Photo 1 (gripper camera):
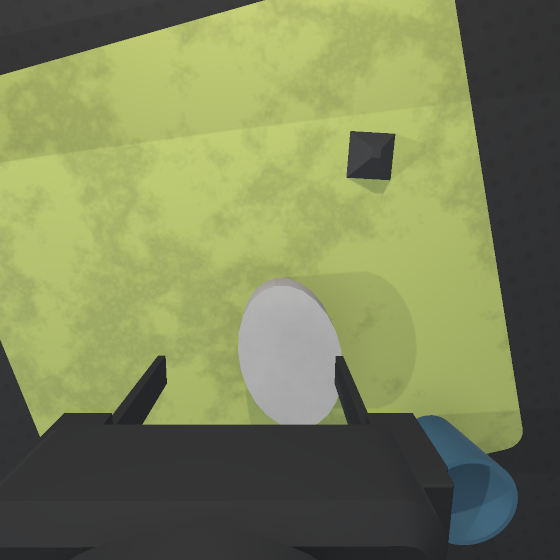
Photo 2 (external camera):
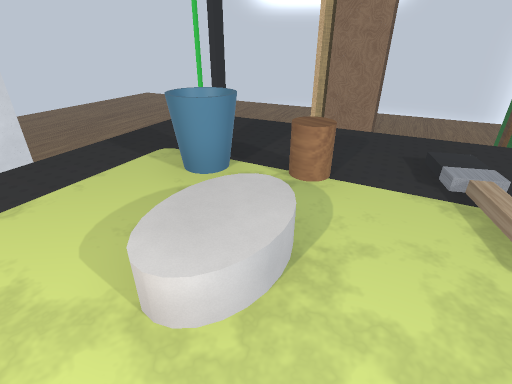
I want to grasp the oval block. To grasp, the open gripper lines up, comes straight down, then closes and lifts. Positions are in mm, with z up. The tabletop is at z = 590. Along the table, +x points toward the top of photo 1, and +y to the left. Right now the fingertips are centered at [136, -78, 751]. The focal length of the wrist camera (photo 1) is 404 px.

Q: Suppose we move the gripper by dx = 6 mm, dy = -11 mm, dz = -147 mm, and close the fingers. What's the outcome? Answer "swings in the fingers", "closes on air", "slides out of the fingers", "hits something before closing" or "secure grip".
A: slides out of the fingers

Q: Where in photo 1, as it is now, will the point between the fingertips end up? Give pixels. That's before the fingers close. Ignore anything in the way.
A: [277, 282]

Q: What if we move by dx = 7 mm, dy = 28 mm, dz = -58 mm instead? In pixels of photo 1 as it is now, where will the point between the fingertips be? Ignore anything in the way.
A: [204, 314]

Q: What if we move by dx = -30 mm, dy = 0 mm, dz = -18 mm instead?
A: [254, 414]

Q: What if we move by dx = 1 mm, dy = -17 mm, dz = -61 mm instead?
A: [287, 323]

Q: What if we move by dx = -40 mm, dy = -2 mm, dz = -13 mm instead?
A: [257, 439]
